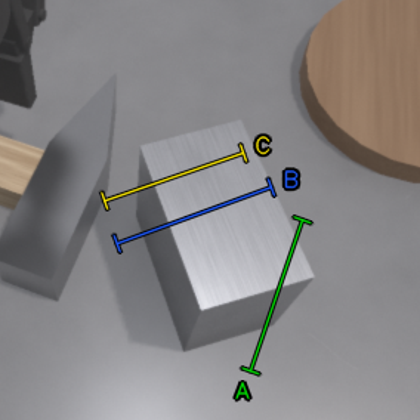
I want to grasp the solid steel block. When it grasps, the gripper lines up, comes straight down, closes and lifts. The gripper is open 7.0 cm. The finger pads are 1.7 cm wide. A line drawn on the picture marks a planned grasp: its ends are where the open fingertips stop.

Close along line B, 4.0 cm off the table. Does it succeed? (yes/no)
yes
